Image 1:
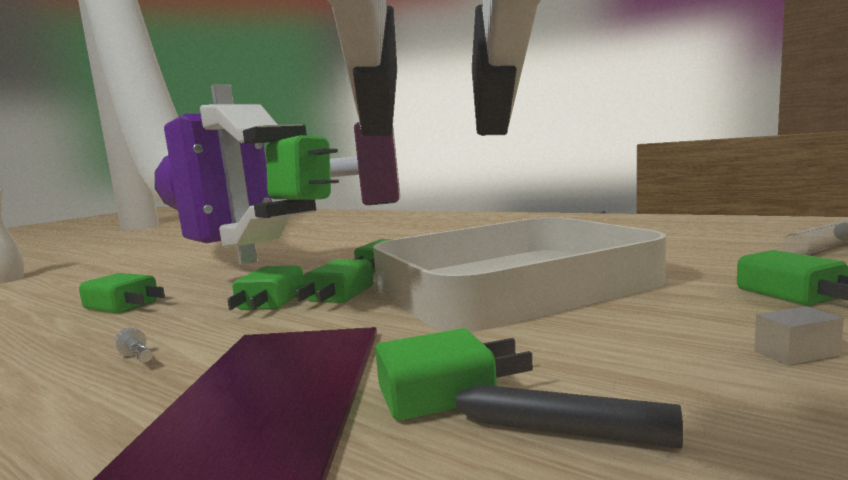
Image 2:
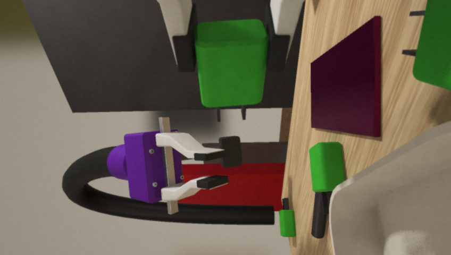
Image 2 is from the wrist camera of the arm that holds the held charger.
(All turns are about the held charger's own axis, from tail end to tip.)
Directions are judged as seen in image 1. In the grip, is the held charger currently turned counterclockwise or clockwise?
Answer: clockwise
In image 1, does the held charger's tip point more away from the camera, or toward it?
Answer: toward
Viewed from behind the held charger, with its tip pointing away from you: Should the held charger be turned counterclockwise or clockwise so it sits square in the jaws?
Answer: clockwise
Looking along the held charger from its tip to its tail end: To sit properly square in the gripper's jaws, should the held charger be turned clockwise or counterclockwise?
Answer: counterclockwise
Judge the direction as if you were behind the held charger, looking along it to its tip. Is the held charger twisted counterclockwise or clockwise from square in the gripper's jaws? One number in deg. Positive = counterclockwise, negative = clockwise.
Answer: 6
